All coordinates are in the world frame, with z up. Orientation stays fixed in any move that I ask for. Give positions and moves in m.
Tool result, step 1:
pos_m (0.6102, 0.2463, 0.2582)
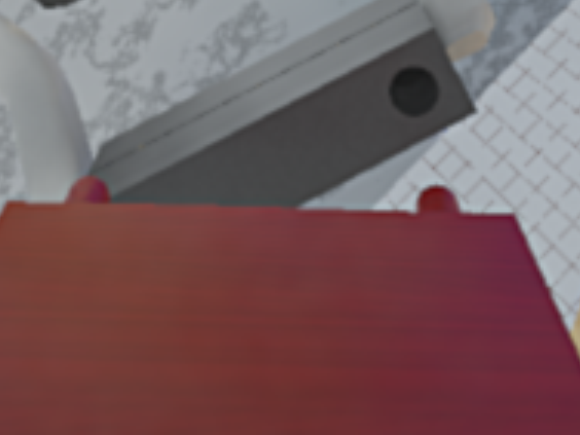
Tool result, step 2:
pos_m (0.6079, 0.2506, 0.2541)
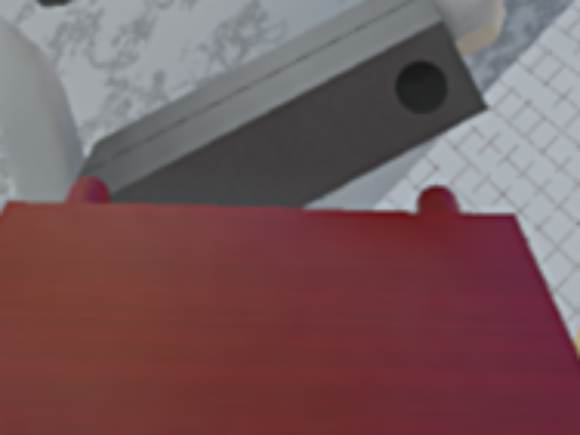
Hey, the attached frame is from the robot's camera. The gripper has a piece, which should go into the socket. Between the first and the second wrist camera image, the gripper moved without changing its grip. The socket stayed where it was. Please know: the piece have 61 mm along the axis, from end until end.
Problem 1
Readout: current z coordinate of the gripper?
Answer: 0.2541
